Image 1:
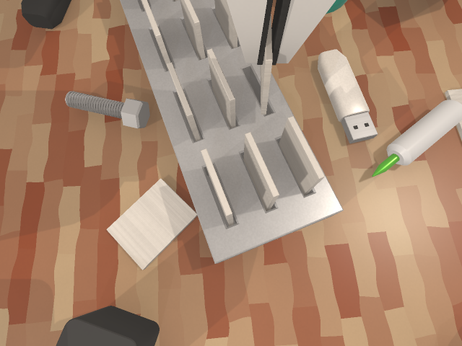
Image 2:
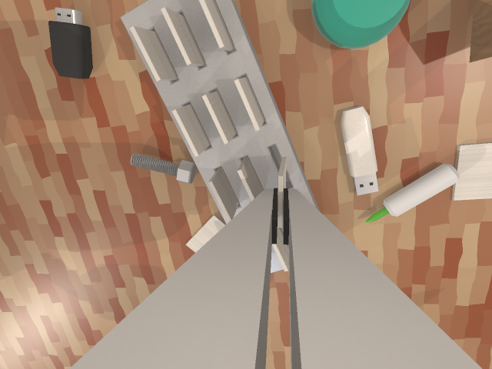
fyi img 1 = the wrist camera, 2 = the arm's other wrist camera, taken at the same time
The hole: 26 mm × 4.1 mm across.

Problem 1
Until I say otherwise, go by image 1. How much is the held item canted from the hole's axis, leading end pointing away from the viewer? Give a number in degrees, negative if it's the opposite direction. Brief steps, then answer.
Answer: If it were straight, the held item would be seen about 34° from end-on
It's seen about 35° from end-on
Its tail end leans 35 - 34 = 1° away from the viewer, so its leading end points toward the viewer
Answer: -1
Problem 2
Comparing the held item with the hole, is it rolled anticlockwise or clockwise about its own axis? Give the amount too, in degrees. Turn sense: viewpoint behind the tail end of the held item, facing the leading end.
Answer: clockwise, 23°
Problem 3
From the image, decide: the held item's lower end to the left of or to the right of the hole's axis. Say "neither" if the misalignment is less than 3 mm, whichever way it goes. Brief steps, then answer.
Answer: Leading end at (263, 89), hole at (257, 89)
Gap along the axis ≈ 5.7 mm
Pushed straight in, it lands at (262, 97)
Its miss has a component of 5.5 px to the right
Scale that way ≈ 2.28 px/mm
Offset = 5.5 / 2.28 = 2.4 mm
Answer: neither
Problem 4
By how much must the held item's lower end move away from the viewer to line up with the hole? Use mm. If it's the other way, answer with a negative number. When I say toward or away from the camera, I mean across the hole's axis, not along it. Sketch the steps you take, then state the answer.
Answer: Image 1: leading end at (263, 89), hole at (257, 89)
Image 2: leading end at (284, 178), hole at (280, 168)
Let g be the gap along the axis, d the offset away from image 1's camera, and s the offset to the right in image 1
s ≈ 2.4 mm
In image 1 it looks 0.1 mm out along the axis: 0.56 g + 0.83 d - 0.01 s = 0.1
In image 2 it looks 5.4 mm out along the axis: 0.31 g - 0.95 d + 0.04 s = 5.4
Solving: g = 5.7 mm, d = -3.7 mm
Answer: 3.7
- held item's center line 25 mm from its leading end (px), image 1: (266, 45)
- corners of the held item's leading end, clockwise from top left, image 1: (260, 65), (265, 65), (266, 114), (260, 114)
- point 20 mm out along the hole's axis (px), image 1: (260, 57)
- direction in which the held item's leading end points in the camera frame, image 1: [0.06, 0.31, 0.95]
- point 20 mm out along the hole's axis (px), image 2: (279, 180)
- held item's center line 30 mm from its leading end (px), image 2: (280, 201)
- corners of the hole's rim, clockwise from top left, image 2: (267, 147), (275, 144), (293, 187), (286, 190)
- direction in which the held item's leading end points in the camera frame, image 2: [0.17, -0.34, 0.92]
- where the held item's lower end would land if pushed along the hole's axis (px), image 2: (284, 175)
